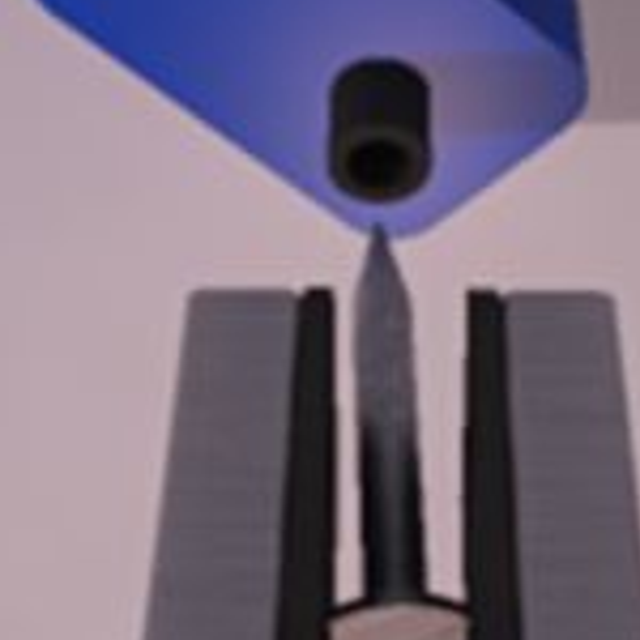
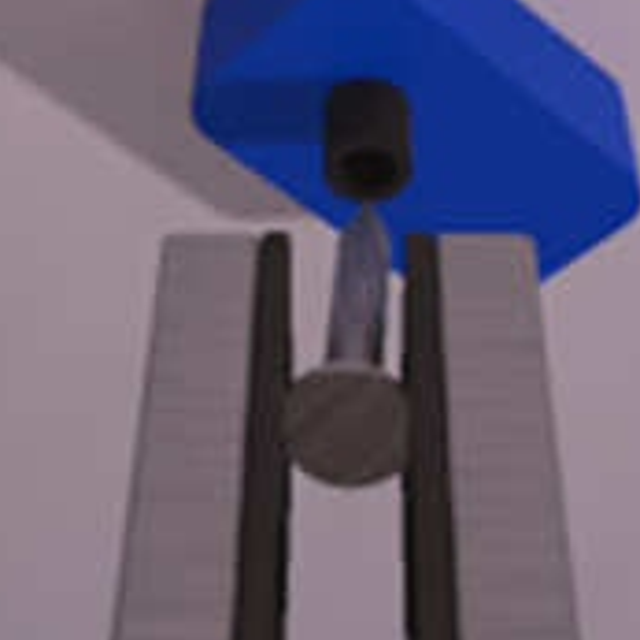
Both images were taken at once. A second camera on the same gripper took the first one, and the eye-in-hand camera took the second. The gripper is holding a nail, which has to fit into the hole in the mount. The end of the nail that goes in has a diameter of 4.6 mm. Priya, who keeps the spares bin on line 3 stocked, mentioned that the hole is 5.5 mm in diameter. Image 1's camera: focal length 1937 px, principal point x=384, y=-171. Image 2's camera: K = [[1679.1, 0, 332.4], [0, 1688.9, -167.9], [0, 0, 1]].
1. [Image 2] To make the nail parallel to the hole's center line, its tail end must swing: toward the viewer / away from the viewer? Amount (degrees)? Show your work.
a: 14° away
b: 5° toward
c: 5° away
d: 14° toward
If it were straight, the nail would be seen about 45° from end-on
It's seen about 31° from end-on
Its tail end leans 45 - 31 = 14° toward the viewer, so its leading end points away from the viewer
=> a
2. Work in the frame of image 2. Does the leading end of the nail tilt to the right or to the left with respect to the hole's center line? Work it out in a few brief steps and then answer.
Leading end at x=367, y=204
30 mm back along its center line: x=349, y=416
If it were straight, that would be at x=370, y=493
The difference has a component of 20.4 px to the left
At about 13.43 px/mm, that's 20.4 / 13.43 = 1.5 mm
Its tail end leans asin(1.5 / 30) = 3° that way, so its leading end points to the right
=> Right
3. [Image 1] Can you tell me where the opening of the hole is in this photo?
x=379, y=165
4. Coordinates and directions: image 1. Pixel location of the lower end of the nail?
x=377, y=224
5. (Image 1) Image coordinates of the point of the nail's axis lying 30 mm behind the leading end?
x=396, y=613
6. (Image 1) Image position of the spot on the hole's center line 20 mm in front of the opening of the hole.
x=375, y=358
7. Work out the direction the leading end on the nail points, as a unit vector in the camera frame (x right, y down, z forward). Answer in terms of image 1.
[-0.04, -0.73, 0.68]
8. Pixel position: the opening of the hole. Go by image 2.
x=366, y=170
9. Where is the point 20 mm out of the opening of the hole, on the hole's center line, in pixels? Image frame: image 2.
x=368, y=340
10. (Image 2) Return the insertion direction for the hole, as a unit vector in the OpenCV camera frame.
[0.01, -0.54, 0.84]
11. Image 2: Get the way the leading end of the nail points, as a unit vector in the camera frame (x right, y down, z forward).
[0.07, -0.31, 0.95]
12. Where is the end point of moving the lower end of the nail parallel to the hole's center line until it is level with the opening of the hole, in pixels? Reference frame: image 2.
x=367, y=161
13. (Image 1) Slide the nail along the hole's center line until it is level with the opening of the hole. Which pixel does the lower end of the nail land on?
x=378, y=175
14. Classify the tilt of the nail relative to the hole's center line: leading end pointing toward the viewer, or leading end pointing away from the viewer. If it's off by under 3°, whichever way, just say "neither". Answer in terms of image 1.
Toward
